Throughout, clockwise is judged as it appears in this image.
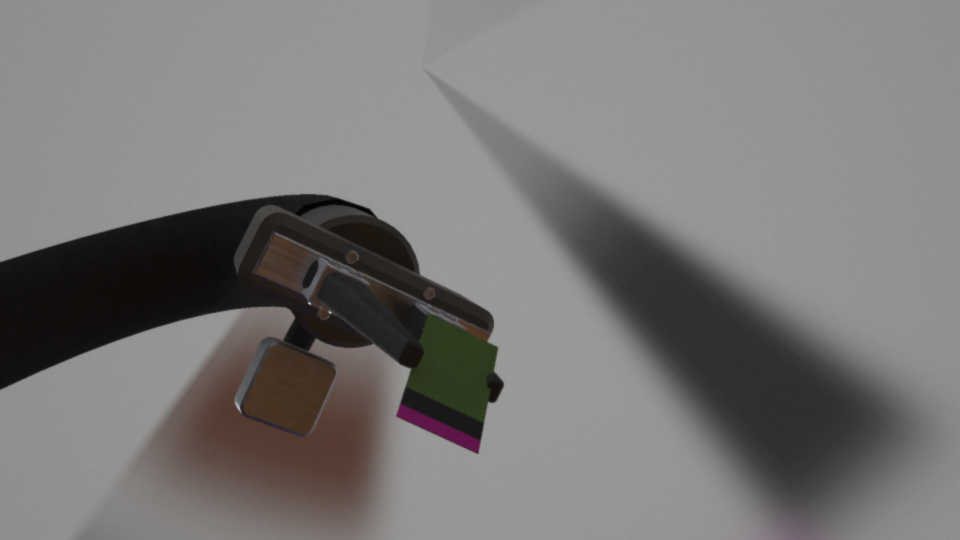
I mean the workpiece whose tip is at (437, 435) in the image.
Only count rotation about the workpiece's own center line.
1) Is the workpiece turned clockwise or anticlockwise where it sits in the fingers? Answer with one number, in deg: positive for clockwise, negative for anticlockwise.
-8
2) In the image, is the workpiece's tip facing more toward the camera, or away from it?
toward
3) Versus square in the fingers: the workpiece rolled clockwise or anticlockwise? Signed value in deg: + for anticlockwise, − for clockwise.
8
